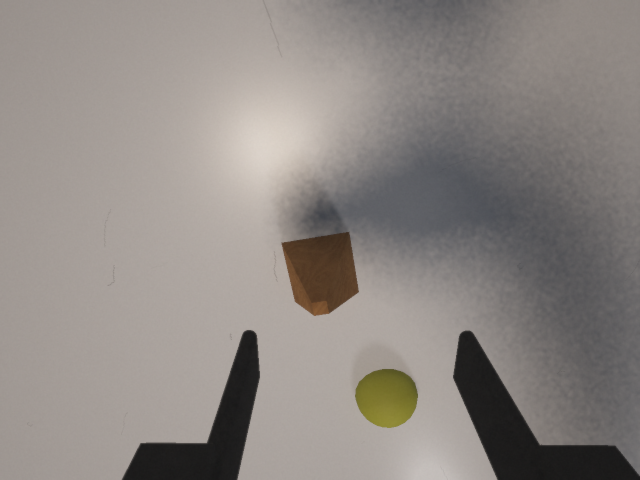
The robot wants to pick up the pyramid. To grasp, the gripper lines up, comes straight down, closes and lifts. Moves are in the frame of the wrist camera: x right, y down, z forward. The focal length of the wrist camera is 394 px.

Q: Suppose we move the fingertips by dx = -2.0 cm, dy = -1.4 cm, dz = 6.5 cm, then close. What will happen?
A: It's held firmly, and lifts cleanly.

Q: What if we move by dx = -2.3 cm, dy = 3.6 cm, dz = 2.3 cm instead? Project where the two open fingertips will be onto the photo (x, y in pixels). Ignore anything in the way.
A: (204, 435) and (370, 436)

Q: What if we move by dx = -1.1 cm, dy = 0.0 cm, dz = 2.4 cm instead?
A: (238, 337) and (403, 337)
